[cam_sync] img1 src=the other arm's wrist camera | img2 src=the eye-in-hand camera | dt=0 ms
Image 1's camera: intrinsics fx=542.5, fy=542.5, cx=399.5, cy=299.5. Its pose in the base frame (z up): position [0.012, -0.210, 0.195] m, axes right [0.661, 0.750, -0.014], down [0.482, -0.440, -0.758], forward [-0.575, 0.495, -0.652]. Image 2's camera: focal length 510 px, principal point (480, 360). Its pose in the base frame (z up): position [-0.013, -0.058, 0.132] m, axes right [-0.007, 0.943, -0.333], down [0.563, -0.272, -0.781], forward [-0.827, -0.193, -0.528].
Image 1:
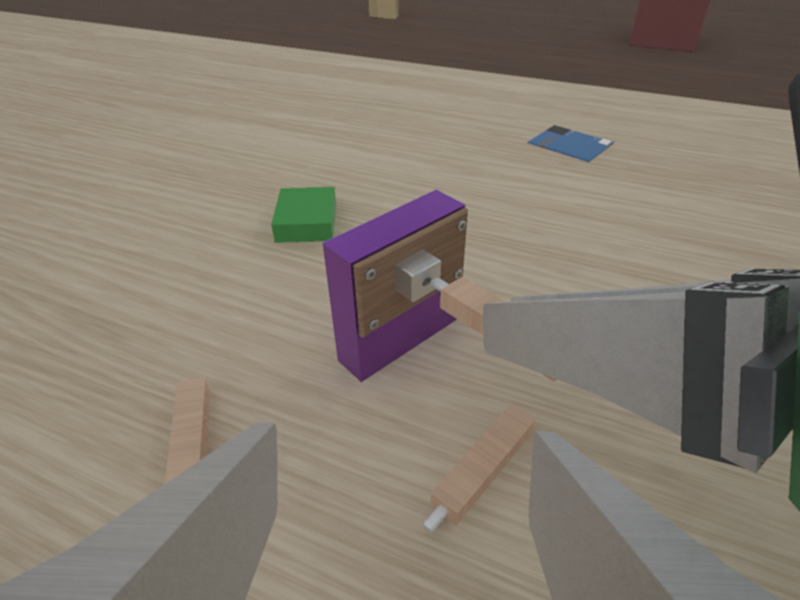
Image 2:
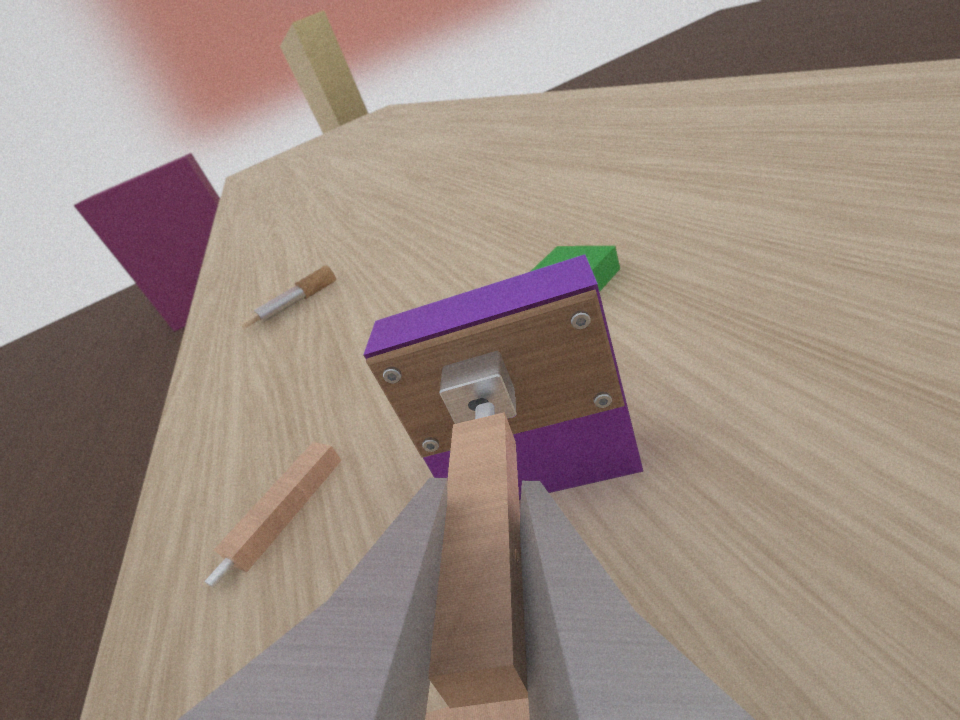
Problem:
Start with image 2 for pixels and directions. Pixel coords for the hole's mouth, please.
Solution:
(478, 404)

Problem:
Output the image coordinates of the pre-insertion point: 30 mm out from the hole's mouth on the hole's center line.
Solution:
(477, 496)

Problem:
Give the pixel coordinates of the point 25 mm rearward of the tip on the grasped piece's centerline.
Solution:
(483, 481)

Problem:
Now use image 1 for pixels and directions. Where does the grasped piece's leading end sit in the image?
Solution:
(434, 281)

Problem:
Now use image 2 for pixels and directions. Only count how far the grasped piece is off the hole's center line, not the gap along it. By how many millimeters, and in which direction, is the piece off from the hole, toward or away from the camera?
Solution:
1.1 mm toward the camera

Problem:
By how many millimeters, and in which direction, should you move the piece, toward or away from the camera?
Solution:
1.1 mm away from the camera

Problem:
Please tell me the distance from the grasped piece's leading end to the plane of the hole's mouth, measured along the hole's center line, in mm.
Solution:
2.6

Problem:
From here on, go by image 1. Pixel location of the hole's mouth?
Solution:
(426, 281)

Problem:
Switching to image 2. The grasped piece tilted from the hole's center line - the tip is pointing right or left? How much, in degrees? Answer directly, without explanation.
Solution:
1° right

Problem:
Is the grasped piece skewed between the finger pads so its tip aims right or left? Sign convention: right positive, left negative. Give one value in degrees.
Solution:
-1

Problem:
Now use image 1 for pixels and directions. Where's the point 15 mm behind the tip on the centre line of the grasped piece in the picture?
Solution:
(461, 298)

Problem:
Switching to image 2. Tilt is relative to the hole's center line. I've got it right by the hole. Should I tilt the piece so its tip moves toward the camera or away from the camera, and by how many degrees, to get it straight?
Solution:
Tip toward the camera, 2°

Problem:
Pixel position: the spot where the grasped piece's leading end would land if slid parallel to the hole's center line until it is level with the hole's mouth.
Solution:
(485, 401)

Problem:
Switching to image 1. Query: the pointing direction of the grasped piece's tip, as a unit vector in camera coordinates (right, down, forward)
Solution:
[-0.66, -0.45, 0.60]

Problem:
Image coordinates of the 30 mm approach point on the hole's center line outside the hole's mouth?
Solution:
(480, 317)

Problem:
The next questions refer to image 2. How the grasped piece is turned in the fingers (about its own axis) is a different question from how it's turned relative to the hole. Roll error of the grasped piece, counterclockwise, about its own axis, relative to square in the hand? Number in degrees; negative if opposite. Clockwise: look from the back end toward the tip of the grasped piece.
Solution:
+19

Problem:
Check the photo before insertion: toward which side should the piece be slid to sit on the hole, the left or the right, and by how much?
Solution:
The left, 1.7 mm

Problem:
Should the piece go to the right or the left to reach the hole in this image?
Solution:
The left

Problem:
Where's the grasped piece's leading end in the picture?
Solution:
(485, 407)

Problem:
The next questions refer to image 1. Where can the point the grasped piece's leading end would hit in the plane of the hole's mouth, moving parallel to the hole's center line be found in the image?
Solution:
(430, 278)

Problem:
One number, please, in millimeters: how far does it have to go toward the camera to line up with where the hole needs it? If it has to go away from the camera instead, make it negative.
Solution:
+0.9 mm

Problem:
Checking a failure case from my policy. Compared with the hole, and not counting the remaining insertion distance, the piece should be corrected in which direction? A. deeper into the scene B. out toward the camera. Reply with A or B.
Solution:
B
